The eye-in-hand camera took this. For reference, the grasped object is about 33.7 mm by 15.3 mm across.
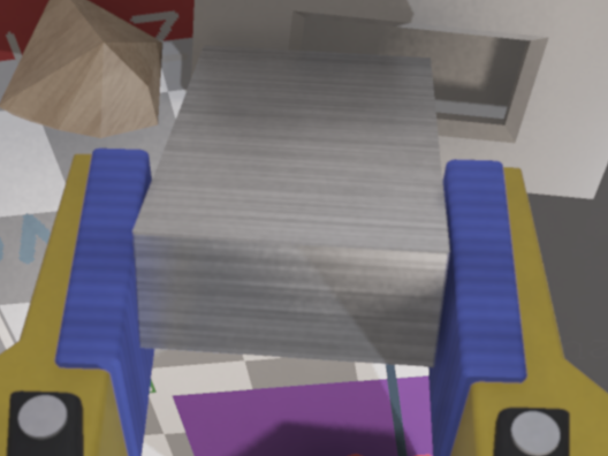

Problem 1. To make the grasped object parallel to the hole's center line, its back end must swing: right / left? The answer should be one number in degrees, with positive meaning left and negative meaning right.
-2
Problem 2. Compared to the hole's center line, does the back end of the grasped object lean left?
Yes
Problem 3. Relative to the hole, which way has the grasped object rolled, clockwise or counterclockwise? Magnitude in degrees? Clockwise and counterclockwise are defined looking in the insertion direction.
5° counterclockwise
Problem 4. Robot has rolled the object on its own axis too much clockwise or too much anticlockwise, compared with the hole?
anticlockwise
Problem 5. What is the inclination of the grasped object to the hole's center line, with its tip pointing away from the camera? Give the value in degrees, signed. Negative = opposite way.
13
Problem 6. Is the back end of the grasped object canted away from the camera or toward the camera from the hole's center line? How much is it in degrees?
13° toward
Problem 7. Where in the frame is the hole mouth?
(409, 80)
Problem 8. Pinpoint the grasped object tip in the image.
(314, 99)
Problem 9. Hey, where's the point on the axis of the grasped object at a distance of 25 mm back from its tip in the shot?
(304, 173)
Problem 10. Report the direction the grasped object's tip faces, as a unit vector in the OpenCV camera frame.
[0.08, -0.55, 0.83]
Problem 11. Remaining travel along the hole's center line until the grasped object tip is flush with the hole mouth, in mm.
4.8 mm
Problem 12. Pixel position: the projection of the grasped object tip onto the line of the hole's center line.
(411, 98)
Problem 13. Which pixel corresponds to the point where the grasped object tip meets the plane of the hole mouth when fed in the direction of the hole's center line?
(314, 80)
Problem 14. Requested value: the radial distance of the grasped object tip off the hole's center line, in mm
14.6
